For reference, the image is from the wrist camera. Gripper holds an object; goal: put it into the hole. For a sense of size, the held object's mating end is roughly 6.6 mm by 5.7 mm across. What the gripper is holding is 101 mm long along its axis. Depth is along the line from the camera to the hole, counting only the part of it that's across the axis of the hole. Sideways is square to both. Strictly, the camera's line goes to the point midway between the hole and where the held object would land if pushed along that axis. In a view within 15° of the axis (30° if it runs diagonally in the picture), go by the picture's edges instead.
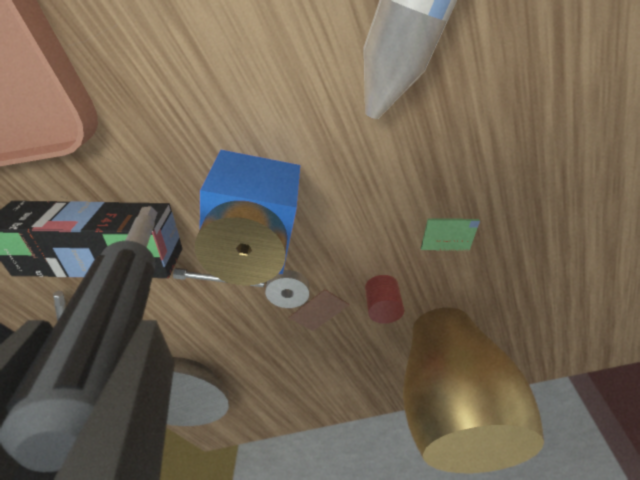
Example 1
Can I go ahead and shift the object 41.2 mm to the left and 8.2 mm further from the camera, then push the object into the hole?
No. That move goes the wrong way. Swing the object's tail end 7.5° to the left and 19.1° further from the camera, pivoting on its tip. Turn it 12.2° clockwise, as seen from its tail end. Move the object 41.2 mm to the right and 8.2 mm further from the camera. Then slide it straight in.
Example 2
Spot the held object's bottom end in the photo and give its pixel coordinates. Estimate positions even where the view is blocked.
[148, 213]
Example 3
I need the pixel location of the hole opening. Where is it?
[244, 249]
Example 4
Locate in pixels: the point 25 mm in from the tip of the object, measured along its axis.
[137, 239]
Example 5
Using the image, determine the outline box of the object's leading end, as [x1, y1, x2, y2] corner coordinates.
[139, 206, 157, 220]
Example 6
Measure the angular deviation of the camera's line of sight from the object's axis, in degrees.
22.0°
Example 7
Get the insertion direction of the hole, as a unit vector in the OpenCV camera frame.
[0.00, -0.63, 0.78]
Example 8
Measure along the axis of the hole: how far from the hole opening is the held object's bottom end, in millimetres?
9.9 mm
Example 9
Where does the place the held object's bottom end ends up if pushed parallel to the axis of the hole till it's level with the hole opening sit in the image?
[157, 199]
